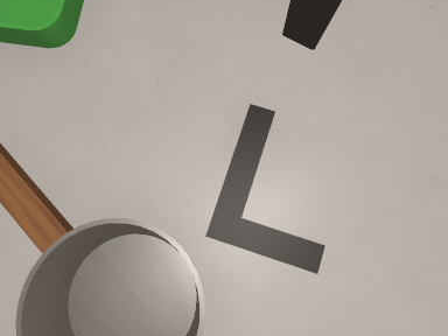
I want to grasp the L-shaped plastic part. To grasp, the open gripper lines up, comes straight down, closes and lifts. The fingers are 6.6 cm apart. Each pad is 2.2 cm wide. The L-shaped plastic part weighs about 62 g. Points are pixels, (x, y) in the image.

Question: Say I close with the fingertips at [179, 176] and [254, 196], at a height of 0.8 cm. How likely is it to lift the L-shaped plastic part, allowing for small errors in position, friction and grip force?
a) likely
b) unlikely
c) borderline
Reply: a
